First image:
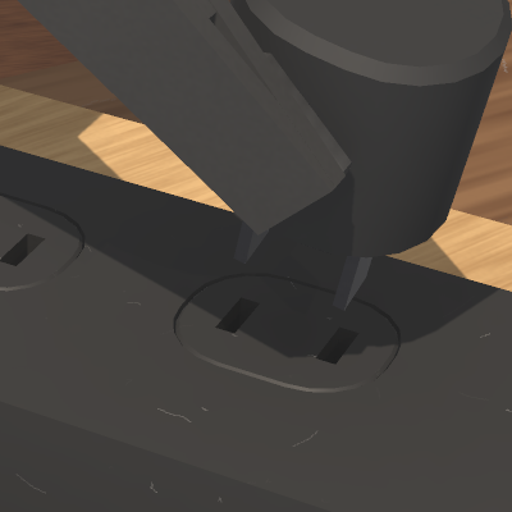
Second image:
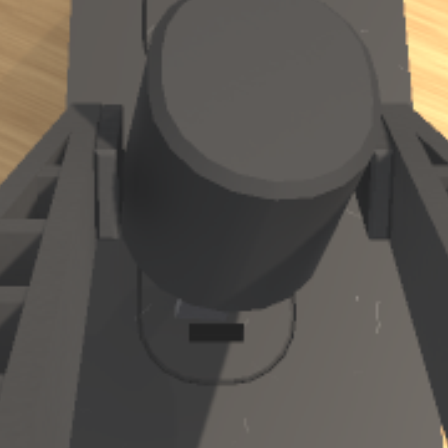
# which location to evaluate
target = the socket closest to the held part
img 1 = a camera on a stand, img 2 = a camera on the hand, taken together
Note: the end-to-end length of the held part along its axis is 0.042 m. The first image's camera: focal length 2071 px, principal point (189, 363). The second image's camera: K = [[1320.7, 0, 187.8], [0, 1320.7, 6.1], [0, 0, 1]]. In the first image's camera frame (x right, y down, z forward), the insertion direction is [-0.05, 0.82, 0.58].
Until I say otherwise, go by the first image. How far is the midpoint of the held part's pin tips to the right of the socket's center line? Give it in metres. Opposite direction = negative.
0.001
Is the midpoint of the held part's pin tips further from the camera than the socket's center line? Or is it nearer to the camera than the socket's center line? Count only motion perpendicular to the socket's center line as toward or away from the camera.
further
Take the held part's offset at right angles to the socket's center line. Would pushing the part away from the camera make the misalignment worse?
Yes
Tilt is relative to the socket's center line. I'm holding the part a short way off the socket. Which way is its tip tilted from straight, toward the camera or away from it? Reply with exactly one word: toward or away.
away
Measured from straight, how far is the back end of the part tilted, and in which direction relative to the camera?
13.2°, toward the camera
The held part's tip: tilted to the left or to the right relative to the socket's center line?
left
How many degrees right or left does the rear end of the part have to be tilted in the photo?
7.1° left.
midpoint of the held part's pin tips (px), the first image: (299, 270)
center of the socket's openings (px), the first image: (287, 330)
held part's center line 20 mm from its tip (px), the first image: (334, 144)
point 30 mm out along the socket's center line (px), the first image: (307, 101)
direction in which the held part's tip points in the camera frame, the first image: [-0.15, 0.65, 0.75]
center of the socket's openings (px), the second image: (215, 285)
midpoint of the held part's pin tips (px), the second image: (198, 269)
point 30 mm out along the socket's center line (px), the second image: (219, 208)
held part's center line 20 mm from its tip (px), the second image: (228, 187)
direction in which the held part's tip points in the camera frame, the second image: [-0.17, 0.63, 0.76]
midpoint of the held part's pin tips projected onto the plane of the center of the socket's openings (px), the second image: (198, 285)
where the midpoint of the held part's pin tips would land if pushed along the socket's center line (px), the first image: (294, 320)
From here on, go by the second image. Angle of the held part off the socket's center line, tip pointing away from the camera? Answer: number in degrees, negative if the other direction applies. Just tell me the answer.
-11.8
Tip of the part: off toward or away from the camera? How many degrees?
Toward, 11.8°
